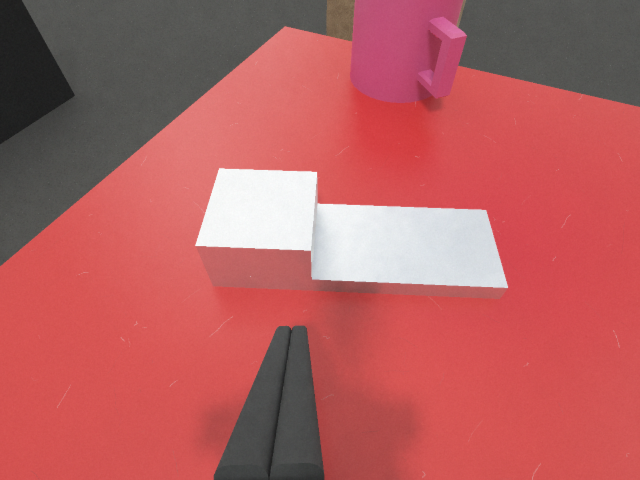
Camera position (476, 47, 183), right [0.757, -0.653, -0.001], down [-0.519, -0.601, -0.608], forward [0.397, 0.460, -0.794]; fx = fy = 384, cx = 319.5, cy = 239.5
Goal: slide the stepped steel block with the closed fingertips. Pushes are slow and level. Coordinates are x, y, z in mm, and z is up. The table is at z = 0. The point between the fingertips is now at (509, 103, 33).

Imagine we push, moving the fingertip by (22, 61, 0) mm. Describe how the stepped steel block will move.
It slides, and turns clockwise by about 15° (seen from above).

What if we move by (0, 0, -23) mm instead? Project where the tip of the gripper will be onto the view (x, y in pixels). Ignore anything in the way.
(294, 358)

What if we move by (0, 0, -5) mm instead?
(293, 344)
